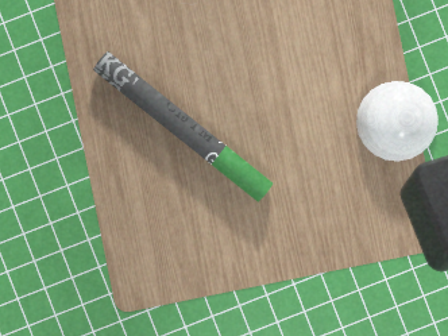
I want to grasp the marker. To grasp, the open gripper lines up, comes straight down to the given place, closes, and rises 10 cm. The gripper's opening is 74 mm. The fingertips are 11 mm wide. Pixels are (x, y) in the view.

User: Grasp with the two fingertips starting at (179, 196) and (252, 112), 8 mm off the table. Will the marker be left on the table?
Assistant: No
